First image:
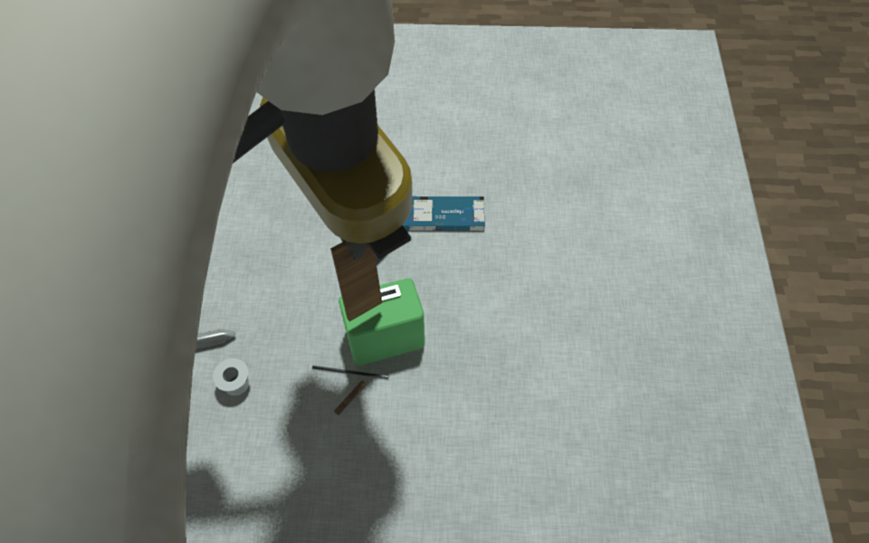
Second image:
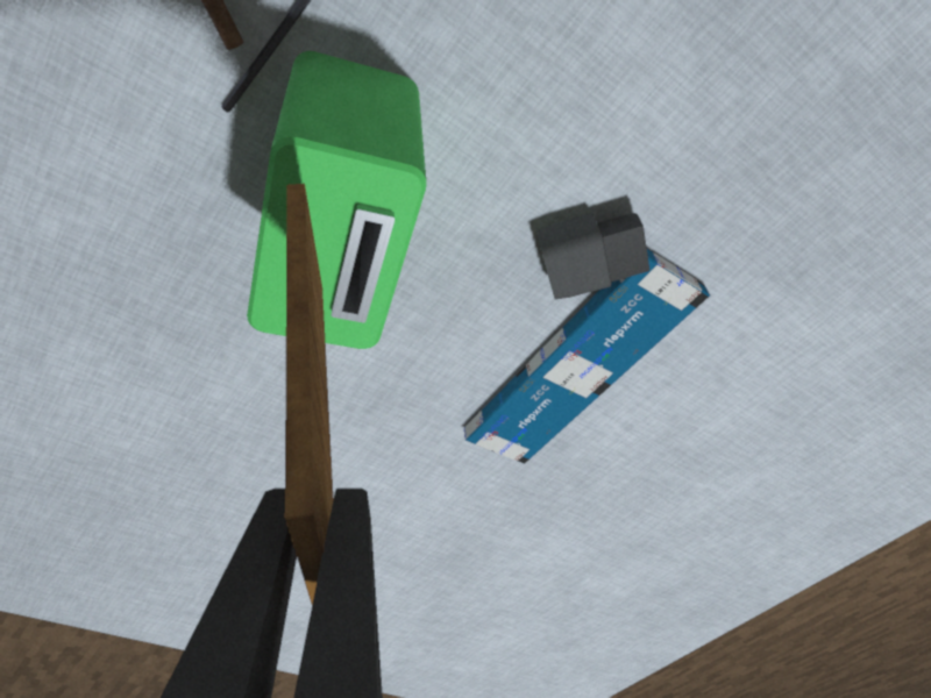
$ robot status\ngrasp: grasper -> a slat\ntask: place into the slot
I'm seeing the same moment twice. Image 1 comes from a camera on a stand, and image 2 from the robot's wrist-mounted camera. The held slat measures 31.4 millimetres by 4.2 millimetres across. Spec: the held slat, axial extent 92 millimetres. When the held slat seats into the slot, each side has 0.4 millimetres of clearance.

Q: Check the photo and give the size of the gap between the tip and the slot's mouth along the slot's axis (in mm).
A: 12
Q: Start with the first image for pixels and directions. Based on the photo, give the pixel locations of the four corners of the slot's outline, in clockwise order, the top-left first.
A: [358, 298], [395, 288], [396, 293], [359, 303]
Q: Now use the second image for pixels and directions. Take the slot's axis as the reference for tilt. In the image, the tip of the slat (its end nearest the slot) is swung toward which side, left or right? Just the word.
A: left
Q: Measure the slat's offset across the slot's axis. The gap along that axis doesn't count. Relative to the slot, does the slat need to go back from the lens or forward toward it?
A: Back from the lens, 16 mm.
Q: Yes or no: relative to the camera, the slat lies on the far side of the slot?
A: No
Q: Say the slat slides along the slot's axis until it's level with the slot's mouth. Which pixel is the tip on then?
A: [309, 214]
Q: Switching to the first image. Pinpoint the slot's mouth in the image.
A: [377, 295]
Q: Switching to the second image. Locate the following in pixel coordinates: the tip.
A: [305, 238]
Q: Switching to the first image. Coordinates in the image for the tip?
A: [364, 310]
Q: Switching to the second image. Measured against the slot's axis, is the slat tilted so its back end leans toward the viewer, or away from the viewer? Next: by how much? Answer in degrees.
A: 1 degree away
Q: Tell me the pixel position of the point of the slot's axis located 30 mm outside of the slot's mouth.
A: [358, 340]
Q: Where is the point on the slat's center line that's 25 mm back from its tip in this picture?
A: [307, 302]
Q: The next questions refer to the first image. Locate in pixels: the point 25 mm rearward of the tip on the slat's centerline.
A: [361, 293]
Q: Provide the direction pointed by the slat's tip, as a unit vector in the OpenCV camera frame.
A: [0.03, 0.59, 0.81]
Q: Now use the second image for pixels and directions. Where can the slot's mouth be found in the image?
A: [361, 269]
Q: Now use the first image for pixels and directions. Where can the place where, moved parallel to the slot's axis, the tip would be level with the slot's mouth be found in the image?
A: [366, 317]
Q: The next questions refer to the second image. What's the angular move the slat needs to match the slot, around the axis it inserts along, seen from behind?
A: 17 degrees clockwise
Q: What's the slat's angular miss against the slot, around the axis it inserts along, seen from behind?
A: 17 degrees counterclockwise
